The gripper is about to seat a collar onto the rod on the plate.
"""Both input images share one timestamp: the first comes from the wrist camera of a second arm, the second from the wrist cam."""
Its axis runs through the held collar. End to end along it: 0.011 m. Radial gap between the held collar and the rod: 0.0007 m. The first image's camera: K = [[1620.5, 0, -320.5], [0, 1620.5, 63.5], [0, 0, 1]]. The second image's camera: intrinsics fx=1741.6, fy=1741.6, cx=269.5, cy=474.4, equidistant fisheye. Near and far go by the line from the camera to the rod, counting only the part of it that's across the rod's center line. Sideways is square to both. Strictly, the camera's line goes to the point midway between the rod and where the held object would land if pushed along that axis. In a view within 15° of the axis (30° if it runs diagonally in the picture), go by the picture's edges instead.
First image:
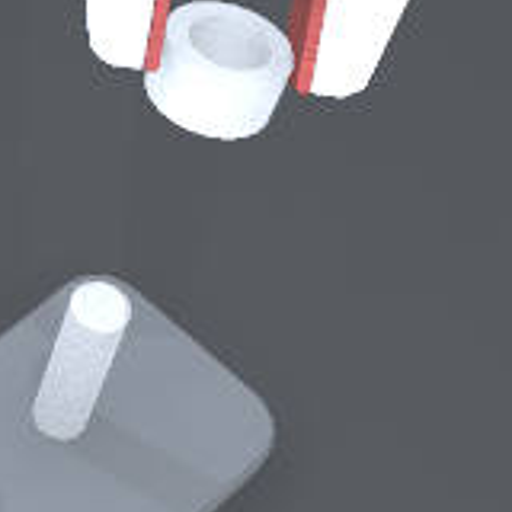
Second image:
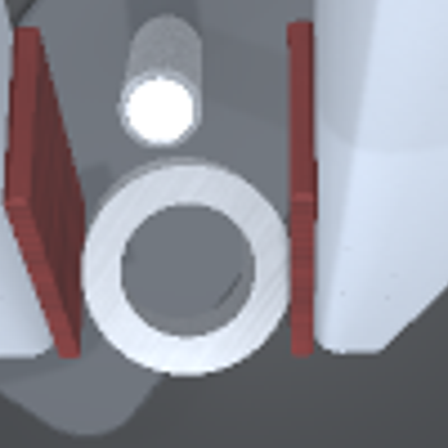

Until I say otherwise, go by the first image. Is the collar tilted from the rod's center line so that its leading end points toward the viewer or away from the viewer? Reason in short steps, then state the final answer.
If it were straight, the collar would be seen about 41° from end-on
It's seen about 52° from end-on
Its rear end leans 52 - 41 = 11° away from the viewer, so its leading end points toward the viewer
Final answer: Toward
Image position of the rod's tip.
[102, 303]
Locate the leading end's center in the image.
[206, 95]
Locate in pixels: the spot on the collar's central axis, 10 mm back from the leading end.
[227, 47]
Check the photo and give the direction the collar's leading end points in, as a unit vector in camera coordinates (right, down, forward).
[-0.10, 0.74, 0.67]
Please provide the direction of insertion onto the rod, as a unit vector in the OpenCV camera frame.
[0.00, 0.63, 0.77]
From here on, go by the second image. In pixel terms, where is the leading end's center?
[181, 255]
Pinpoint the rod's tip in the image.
[160, 110]
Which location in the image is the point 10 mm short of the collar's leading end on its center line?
[187, 269]
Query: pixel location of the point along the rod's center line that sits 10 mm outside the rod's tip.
[158, 127]
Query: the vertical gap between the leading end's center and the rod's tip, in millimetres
64.5 mm
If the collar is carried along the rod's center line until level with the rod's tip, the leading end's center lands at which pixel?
[186, 113]
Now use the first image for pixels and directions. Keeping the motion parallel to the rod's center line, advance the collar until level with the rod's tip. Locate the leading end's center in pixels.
[120, 309]
